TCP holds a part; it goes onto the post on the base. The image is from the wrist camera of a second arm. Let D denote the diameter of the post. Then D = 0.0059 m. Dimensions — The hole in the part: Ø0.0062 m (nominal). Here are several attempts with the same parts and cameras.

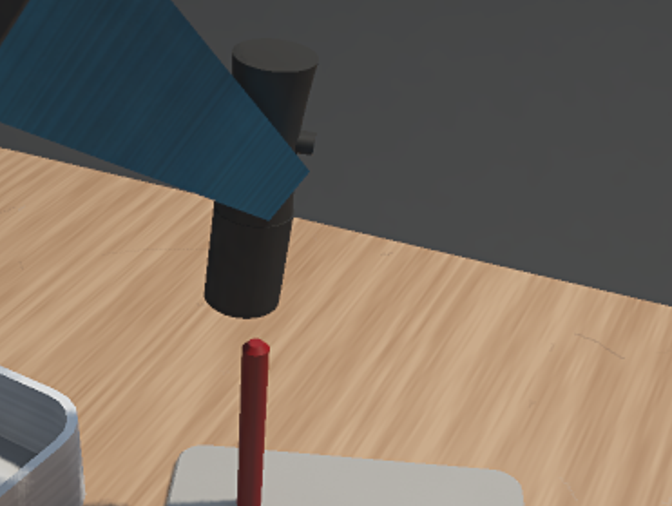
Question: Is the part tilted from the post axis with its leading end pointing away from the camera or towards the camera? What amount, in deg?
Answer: 0°
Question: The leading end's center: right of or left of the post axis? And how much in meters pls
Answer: Left, 0.0033 m
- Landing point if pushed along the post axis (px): (239, 345)

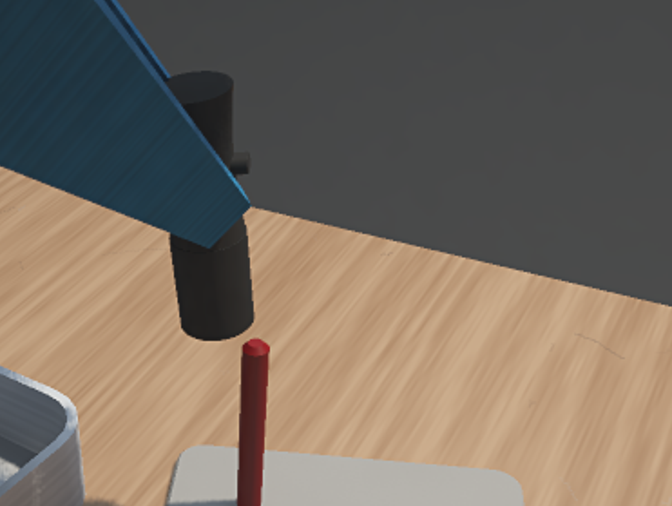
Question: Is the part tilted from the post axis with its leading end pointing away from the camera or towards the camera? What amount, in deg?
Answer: Towards, 1°
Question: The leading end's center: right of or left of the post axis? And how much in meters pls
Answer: Left, 0.0081 m
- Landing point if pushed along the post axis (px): (217, 343)

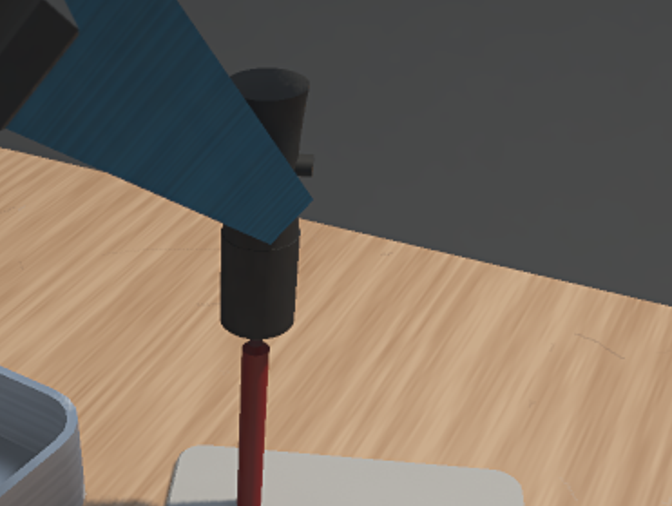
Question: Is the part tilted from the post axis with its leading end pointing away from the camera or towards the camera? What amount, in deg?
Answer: 0°
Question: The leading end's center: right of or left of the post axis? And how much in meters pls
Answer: 0.0000 m
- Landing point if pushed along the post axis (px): (255, 342)

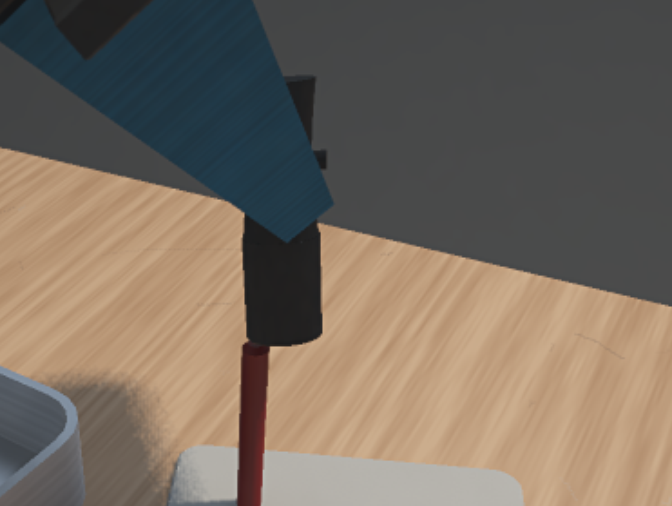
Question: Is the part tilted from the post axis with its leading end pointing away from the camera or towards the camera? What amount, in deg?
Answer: Towards, 17°
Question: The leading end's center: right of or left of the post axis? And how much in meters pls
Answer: Right, 0.0057 m
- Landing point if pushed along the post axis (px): (283, 355)

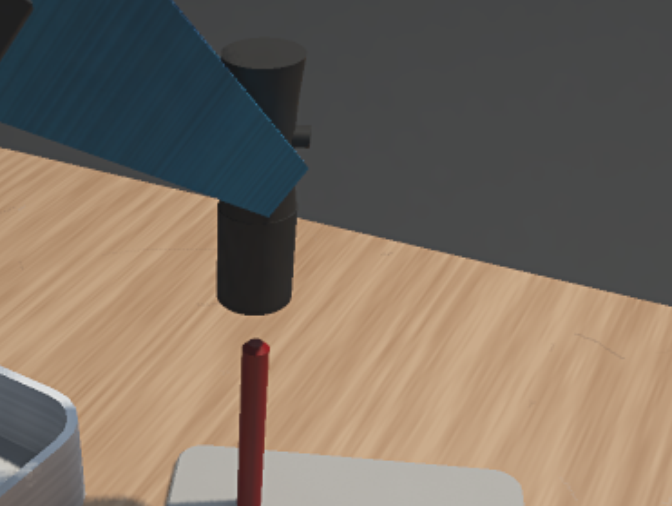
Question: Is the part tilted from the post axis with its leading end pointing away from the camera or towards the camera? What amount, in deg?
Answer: 0°
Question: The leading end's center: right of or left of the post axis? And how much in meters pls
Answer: Left, 0.0008 m
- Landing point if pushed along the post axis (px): (252, 339)
